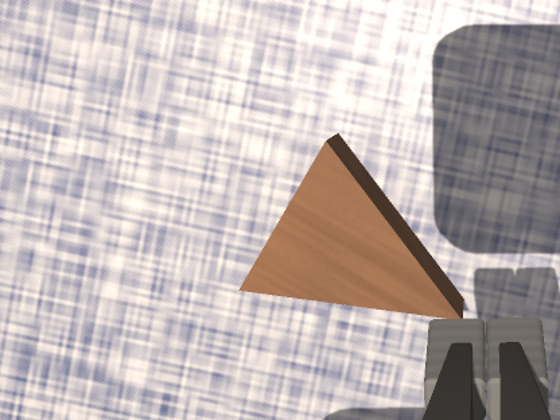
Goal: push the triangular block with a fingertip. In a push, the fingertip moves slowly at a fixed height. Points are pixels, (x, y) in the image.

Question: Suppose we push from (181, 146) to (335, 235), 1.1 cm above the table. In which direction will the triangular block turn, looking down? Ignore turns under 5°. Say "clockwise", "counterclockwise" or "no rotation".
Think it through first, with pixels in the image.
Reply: In the image, it goes mostly right.
The center of mass is at (348, 242).
The push's line passes through the center of mass.
Pushing right, through the center of mass, slides it with almost no turn.
Answer: no rotation
